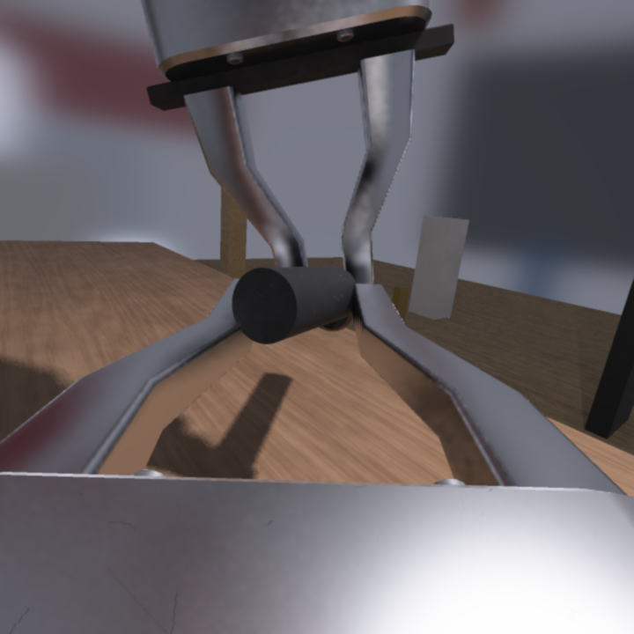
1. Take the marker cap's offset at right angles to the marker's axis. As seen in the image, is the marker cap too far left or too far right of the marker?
Too far right
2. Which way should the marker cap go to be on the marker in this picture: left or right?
left
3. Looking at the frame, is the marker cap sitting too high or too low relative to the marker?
Too high
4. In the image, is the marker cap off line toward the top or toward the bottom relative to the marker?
Toward the top
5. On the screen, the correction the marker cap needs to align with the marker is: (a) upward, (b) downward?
(b) downward
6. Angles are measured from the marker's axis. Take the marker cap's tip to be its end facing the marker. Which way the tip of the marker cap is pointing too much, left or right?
It points too much to the right.
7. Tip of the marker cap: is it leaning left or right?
Right.
